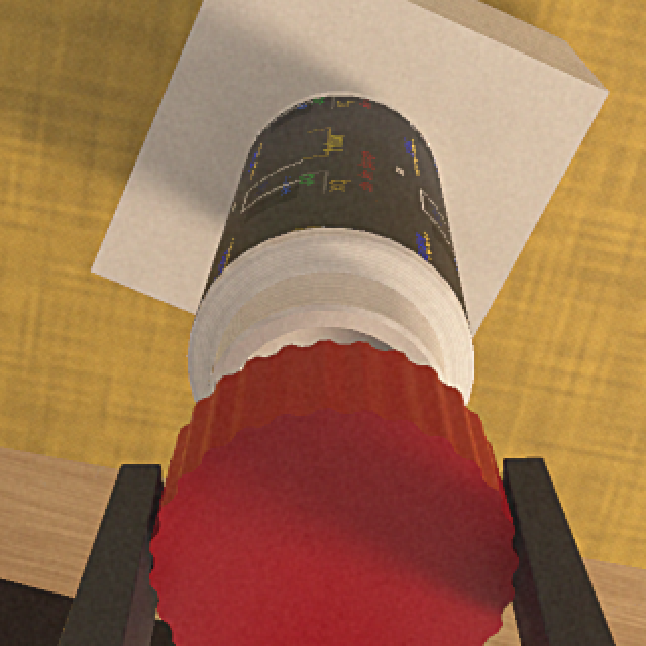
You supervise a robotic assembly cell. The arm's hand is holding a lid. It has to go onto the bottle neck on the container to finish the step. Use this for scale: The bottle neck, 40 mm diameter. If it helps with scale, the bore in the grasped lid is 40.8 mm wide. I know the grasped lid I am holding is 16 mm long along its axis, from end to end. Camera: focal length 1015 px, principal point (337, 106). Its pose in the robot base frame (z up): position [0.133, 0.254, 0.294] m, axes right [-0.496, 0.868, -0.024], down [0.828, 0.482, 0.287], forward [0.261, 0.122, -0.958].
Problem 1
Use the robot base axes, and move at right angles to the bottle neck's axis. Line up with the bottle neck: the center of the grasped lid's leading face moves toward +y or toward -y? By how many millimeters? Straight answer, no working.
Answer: +y, 0.6 mm

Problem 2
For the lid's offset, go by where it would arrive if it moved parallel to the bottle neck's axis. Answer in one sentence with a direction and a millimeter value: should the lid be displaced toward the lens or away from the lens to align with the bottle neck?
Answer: It should be displaced 3.8 mm away from the lens.

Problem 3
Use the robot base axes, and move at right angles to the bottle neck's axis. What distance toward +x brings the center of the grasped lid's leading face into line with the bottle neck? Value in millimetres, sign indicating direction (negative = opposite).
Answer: 4.0

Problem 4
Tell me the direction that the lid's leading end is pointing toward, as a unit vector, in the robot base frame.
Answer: [0.03, -0.03, -1.00]

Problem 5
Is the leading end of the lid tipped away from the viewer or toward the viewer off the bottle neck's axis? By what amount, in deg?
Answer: Away, 1.0°

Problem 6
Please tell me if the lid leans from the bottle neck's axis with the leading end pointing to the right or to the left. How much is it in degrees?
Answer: Left, 2.2°

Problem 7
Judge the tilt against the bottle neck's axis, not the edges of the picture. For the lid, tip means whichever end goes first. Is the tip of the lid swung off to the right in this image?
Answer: No.

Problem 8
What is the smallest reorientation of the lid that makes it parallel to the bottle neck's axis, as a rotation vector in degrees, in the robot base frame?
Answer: [1, 2, 0]
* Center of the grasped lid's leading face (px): (332, 487)
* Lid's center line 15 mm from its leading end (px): (334, 562)
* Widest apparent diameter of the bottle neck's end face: 237 px
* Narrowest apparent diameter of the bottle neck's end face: 205 px
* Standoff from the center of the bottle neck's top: 22.5 mm
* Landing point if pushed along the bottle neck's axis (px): (336, 396)
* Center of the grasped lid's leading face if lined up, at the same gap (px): (322, 509)
